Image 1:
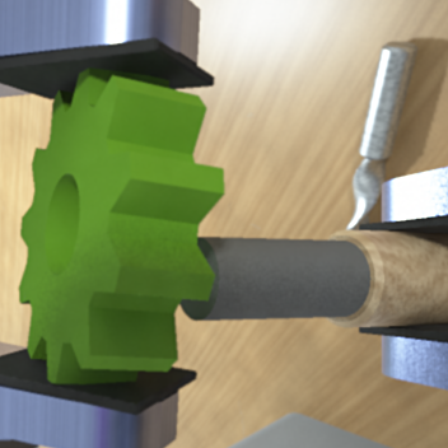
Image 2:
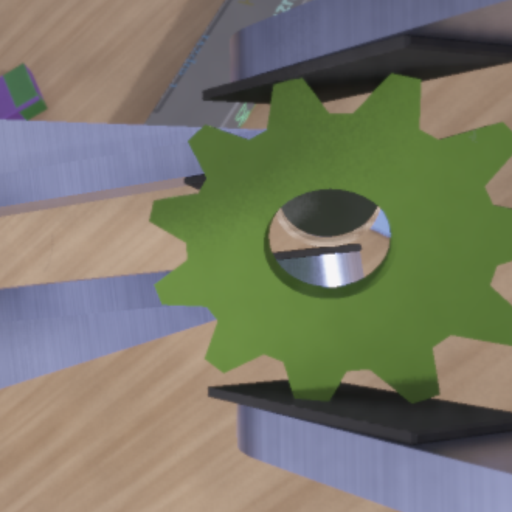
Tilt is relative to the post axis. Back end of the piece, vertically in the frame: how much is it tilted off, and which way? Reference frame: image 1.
5.0°, up

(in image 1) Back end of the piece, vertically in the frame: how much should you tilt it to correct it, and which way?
5.0°, down

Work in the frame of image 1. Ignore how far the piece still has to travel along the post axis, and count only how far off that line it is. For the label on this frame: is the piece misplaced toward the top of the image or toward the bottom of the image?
Top

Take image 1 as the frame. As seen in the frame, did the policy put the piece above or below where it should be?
Above

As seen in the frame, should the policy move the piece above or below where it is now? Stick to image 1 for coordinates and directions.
Below
